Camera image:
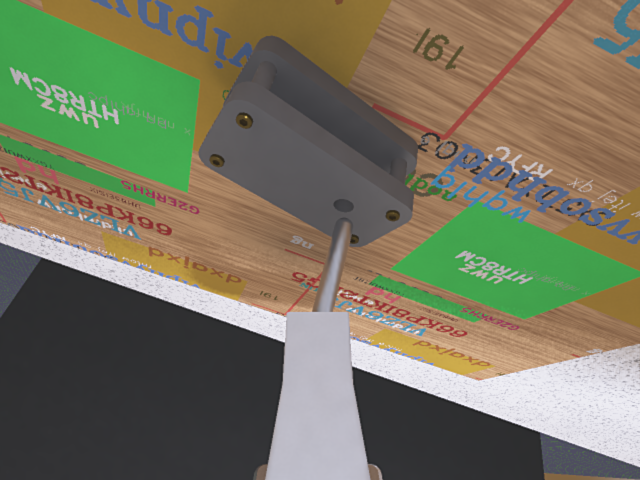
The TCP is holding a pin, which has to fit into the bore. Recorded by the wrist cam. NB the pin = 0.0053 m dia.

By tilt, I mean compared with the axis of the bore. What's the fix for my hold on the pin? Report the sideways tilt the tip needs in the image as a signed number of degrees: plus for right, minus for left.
-2°

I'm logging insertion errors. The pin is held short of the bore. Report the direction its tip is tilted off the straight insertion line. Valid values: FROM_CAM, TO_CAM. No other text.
TO_CAM

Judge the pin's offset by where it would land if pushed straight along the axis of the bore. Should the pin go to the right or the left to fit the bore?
It should go to the left.

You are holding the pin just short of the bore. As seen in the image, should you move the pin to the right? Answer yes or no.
No
